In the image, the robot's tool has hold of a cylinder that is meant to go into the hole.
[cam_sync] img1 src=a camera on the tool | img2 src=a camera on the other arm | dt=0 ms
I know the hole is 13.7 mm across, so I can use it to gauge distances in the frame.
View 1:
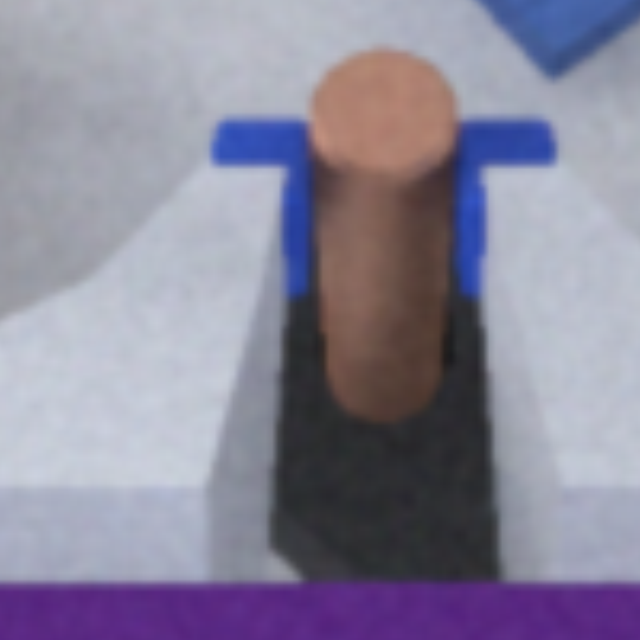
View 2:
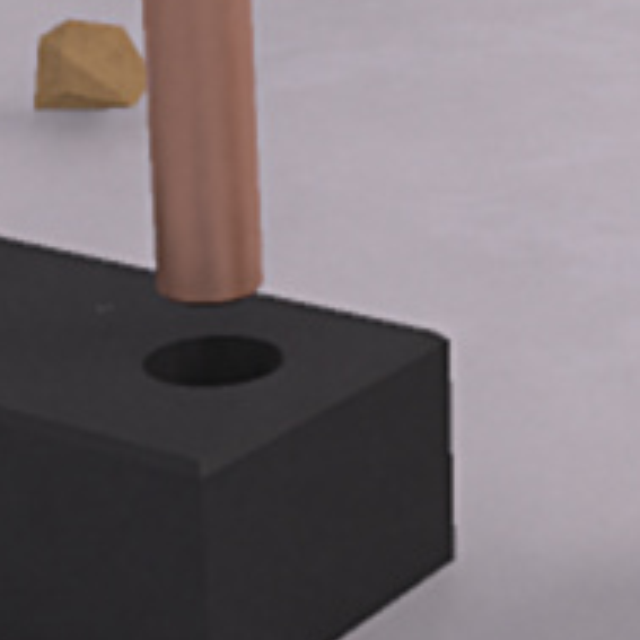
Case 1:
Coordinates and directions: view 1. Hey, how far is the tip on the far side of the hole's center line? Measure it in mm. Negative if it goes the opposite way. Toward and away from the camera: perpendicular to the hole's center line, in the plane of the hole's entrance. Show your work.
View 1: tip at (383, 370), hole at (385, 338)
View 2: tip at (210, 290), hole at (213, 360)
Let g be the gap along the axis, d the offset away from view 1's camera, and s the offset to the right in view 1
s ≈ -0.1 mm
In view 1 it looks -2.9 mm out along the axis: 0.34 g + 0.94 d = -2.9
In view 2 it looks 6.7 mm out along the axis: 0.93 g - 0.36 d - 0.01 s = 6.7
Solving: g = 5.3 mm, d = -5.0 mm
=> -5.0

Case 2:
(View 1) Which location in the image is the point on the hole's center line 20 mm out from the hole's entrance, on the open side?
(385, 261)

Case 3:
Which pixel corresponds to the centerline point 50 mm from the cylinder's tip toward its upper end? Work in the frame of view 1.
(383, 142)

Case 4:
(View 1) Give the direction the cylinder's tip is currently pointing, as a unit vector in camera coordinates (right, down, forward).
[0.00, 0.40, 0.92]

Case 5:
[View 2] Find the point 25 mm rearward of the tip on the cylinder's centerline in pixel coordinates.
(198, 40)

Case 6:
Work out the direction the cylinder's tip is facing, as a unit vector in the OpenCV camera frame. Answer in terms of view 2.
[0.03, 0.98, 0.22]

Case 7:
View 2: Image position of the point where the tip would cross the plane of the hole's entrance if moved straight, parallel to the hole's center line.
(212, 342)

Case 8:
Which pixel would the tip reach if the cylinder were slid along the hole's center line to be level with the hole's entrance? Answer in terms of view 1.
(383, 388)
